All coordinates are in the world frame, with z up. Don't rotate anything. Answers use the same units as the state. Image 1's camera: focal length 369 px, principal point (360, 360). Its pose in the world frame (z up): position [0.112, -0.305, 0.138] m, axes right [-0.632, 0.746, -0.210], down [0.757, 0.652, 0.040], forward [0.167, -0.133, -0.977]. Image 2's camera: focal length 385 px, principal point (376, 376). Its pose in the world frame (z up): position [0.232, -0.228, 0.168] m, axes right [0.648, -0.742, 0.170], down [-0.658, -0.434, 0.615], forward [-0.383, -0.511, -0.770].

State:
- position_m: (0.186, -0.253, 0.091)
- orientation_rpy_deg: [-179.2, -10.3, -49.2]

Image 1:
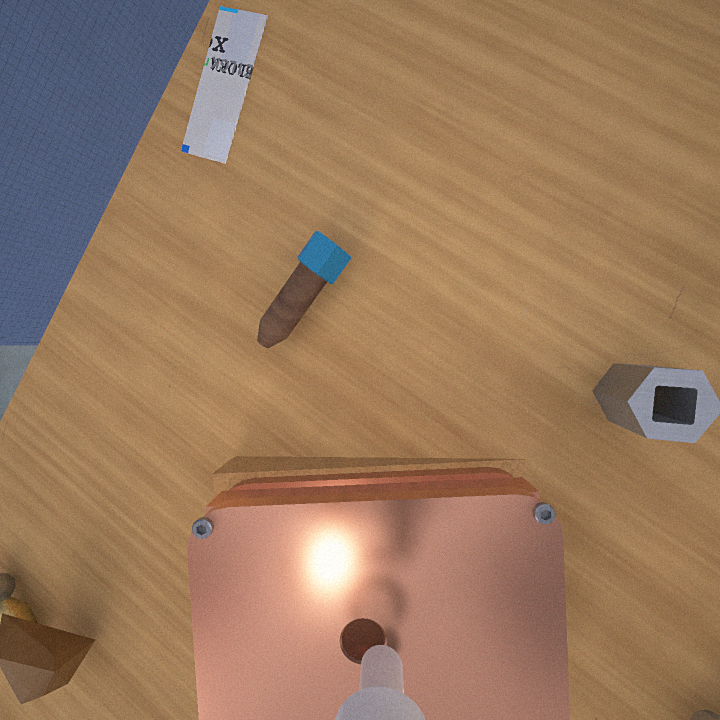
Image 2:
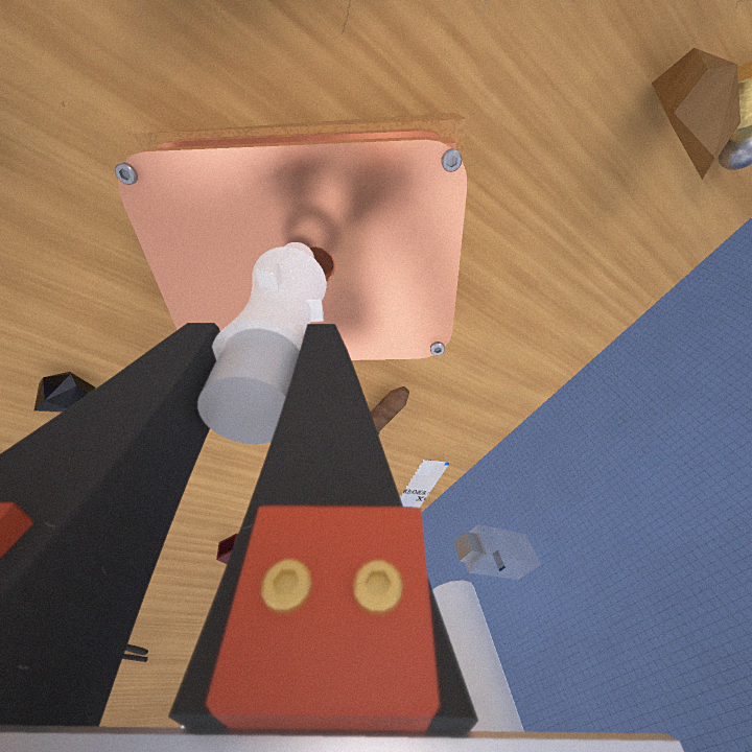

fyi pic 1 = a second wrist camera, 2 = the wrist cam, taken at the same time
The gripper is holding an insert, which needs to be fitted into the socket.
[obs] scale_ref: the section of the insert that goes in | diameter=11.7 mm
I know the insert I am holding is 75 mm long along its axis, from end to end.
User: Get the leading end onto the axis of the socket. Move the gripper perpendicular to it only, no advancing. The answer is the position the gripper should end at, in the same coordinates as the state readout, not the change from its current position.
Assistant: (0.186, -0.259, 0.092)

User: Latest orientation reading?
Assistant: [-179.2, -10.3, -49.2]
